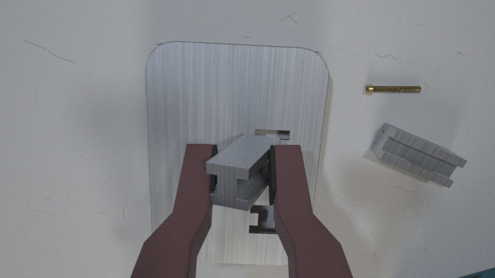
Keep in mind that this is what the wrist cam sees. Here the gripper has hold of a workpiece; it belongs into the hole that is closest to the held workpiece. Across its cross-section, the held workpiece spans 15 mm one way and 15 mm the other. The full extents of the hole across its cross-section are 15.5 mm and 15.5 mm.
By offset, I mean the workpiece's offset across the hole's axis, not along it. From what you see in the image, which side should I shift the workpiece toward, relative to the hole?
The right

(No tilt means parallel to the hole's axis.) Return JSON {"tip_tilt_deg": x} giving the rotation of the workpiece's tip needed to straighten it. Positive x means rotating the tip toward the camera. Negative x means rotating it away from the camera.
{"tip_tilt_deg": 5}

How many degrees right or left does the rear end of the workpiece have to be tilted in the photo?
20° right.

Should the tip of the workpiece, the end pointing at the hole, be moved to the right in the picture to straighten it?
No

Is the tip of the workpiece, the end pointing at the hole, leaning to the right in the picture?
Yes

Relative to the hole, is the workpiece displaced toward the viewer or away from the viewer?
Toward the viewer

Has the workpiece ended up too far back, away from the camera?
No

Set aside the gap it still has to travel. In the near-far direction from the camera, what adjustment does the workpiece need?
Move it farther from the camera.
